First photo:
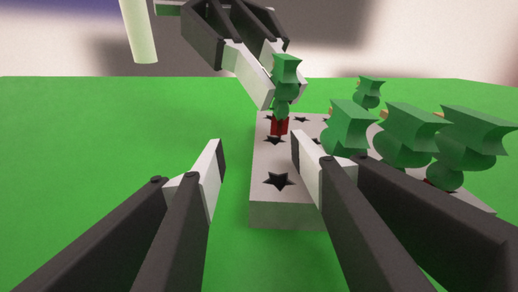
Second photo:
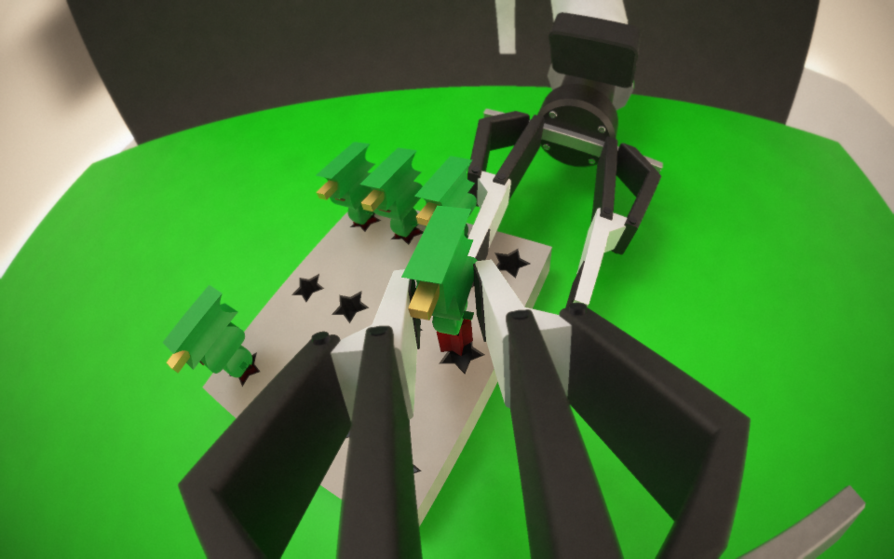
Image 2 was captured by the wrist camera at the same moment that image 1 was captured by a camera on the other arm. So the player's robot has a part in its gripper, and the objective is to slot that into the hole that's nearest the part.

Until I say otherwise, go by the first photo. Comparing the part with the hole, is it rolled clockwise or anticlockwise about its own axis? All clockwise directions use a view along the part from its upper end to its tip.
Anticlockwise

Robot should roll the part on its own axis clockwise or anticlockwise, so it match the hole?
clockwise

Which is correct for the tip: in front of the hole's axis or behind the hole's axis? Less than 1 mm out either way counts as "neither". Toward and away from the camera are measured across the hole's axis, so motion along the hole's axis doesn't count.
neither

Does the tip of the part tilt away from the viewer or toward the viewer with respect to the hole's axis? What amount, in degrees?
3 degrees away

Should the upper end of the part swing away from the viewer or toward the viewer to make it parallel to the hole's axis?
Away

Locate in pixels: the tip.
(277, 133)

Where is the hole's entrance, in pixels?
(274, 139)

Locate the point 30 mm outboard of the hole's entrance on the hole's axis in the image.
(277, 107)

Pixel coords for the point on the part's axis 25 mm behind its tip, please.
(280, 106)

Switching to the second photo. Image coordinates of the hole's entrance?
(460, 352)

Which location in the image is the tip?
(455, 342)

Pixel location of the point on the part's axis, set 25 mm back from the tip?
(449, 309)

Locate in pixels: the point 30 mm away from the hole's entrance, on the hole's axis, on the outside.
(453, 317)

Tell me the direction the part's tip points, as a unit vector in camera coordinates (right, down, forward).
[0.10, 0.65, 0.75]

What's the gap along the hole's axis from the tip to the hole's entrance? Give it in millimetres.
6 mm

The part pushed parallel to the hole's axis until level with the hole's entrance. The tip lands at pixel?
(456, 349)

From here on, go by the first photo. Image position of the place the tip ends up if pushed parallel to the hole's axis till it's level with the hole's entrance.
(277, 140)

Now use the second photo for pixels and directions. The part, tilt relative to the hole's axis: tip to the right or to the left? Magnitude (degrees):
2 degrees left

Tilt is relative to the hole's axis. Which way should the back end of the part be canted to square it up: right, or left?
It should be canted left.
